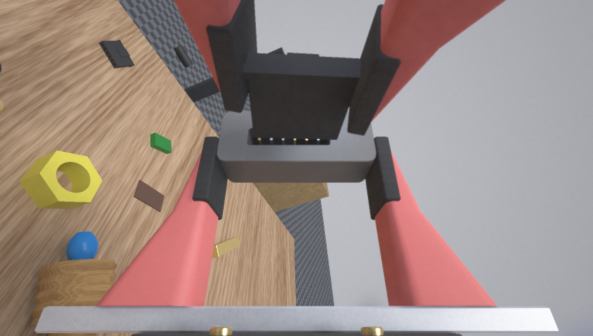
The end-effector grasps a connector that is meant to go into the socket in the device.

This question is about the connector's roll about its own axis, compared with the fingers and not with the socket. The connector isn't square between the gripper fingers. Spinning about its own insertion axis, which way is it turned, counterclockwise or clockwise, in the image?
counterclockwise

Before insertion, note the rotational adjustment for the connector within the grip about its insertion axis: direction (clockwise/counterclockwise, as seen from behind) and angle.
Clockwise, 11°

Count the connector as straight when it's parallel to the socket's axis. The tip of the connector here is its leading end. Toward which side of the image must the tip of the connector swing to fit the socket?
Right

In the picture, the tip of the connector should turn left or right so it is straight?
right

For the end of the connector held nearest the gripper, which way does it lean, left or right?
right

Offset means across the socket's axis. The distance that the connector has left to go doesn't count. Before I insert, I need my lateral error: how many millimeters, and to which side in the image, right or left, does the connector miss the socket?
2.4 mm, right

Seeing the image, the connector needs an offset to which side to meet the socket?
The left
